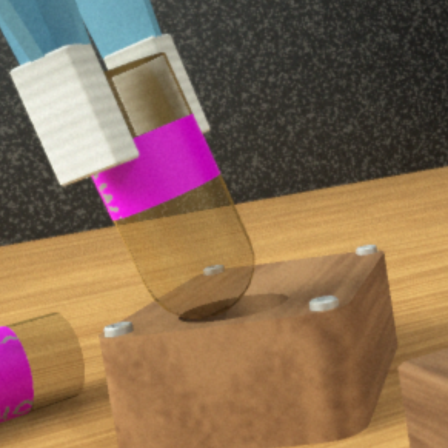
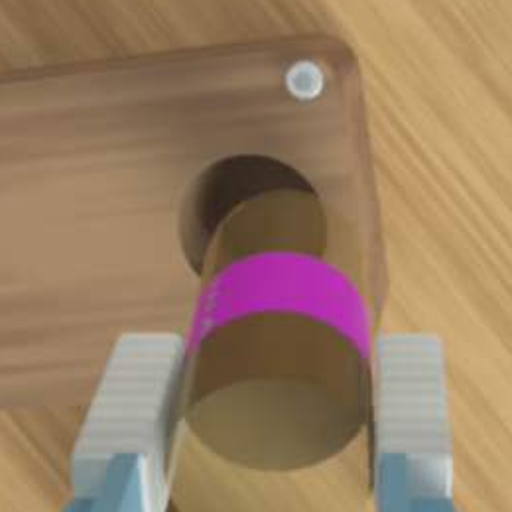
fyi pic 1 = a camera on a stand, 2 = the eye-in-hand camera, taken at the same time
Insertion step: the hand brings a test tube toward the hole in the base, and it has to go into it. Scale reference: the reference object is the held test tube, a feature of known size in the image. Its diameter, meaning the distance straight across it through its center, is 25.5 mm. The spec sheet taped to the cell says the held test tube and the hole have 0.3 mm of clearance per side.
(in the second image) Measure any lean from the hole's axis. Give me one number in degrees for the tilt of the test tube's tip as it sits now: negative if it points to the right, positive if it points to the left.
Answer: +8°
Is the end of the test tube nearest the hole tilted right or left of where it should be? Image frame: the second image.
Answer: left
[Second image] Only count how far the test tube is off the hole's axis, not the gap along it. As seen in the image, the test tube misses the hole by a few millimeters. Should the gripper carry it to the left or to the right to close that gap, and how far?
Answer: To the left, 6.3 mm
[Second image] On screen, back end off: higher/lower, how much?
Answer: Lower, 12°
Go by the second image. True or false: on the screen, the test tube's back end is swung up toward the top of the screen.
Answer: False
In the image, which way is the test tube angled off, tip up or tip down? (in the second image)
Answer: Tip up
